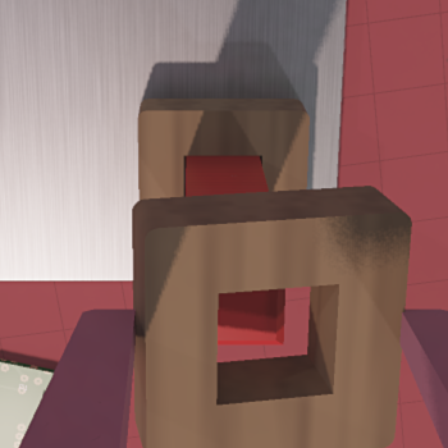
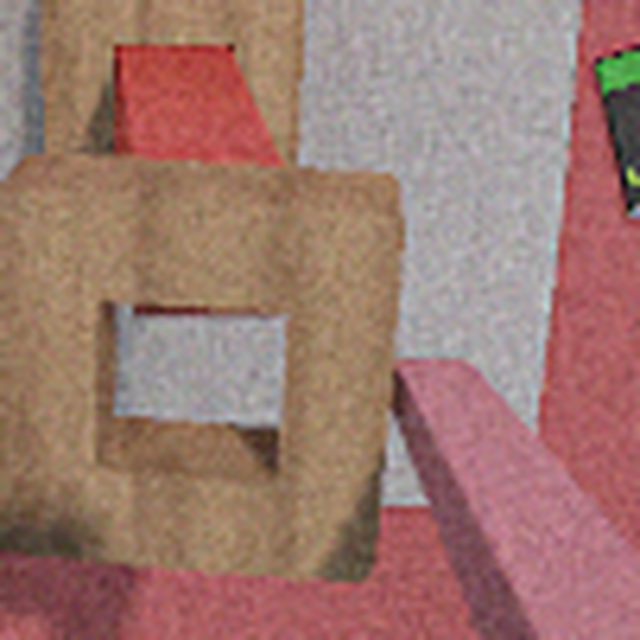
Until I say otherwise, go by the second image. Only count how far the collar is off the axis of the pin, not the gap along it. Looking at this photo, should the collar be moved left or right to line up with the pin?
It should be moved right.
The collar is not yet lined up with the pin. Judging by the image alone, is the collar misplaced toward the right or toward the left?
Toward the left
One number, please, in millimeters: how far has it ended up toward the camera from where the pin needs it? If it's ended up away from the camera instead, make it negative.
-3.8 mm
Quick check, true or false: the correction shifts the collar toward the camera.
True
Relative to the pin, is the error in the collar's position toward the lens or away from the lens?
Away from the lens
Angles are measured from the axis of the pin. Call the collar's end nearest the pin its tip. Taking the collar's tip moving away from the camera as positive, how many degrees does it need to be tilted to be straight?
-3°
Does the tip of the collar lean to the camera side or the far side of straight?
It leans to the far side, by 3°.
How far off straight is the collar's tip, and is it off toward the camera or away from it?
3°, away from the camera
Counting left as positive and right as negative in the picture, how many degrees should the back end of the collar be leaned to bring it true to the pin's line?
-10°
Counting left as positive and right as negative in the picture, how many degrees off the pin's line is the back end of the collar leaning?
10°
